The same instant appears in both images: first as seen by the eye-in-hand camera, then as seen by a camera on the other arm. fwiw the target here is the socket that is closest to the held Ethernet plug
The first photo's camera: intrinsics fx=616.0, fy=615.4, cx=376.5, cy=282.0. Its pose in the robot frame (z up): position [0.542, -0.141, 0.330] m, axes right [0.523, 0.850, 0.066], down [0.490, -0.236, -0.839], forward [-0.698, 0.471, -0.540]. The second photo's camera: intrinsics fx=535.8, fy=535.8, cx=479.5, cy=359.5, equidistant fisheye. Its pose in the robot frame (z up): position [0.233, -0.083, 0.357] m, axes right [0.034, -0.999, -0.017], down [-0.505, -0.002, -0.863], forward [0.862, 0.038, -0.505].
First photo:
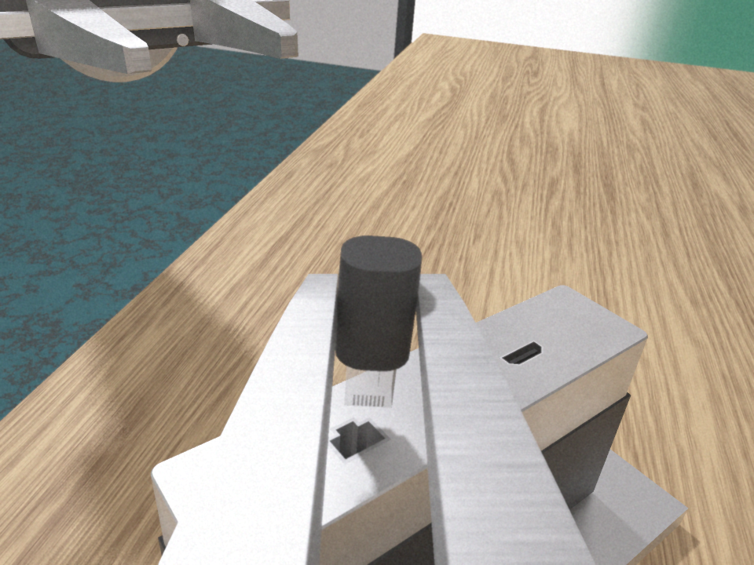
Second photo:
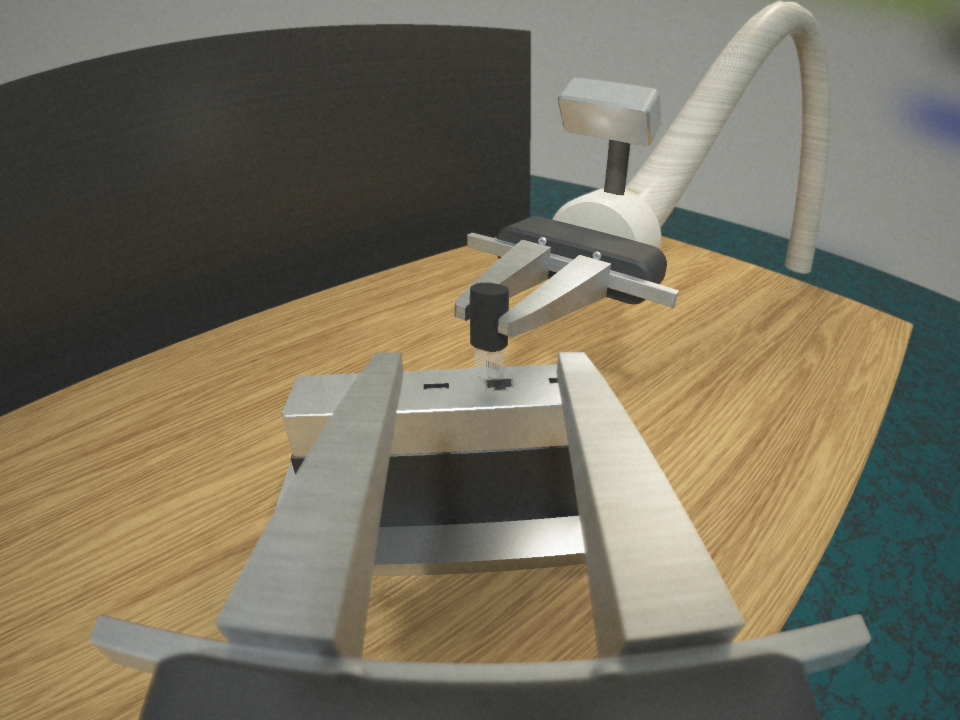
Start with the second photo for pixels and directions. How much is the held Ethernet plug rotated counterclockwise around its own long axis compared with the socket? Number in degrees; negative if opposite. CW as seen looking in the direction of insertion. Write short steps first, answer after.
Across its bottom, its midline runs from (478, 369) to (499, 376)
Matched to the socket, that would run from (476, 373) to (501, 372)
So it's rolled about 37° clockwise
Answer: -37
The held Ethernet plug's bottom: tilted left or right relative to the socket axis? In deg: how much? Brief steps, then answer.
Bottom at (488, 372)
30 mm back along its center line: (489, 314)
If it were straight, that would be at (488, 315)
The difference has a component of 0.9 px right
At about 2.24 px/mm, that's 0.9 / 2.24 = 0.4 mm
Its top leans asin(0.4 / 30) = 1° that way, so its bottom points left
Answer: Left, 1°
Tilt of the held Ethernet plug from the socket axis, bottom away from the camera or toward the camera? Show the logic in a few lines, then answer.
If it were straight, the held Ethernet plug would be seen about 58° from end-on
It's seen about 60° from end-on
Its top leans 60 - 58 = 2° away from the camera, so its bottom points toward the camera
Answer: Toward
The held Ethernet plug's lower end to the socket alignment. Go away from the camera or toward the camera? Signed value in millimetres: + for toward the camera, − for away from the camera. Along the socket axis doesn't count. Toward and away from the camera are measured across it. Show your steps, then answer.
The second photo: bottom at (488, 372), socket at (499, 383)
The first photo: bottom at (368, 397), socket at (357, 439)
Let g be the gap along the axis, d the offset away from the second photo's camera, and s the offset to the right in the second photo
s ≈ -5.0 mm
In the second photo it looks 5.0 mm out along the axis: 0.84 g + 0.54 d + 0.01 s = 5.0
In the first photo it looks 10.3 mm out along the axis: 0.68 g - 0.61 d - 0.41 s = 10.3
Solving: g = 8.6 mm, d = -4.0 mm
Answer: -4.0
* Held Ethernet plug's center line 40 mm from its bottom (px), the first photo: (380, 262)
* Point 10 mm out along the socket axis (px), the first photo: (359, 410)
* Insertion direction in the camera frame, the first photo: [-0.07, 0.84, 0.54]
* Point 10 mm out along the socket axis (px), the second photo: (499, 365)
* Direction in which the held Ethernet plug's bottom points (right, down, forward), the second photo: [0.00, 0.88, 0.47]
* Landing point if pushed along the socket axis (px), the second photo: (489, 387)
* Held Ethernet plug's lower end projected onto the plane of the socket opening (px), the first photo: (366, 422)
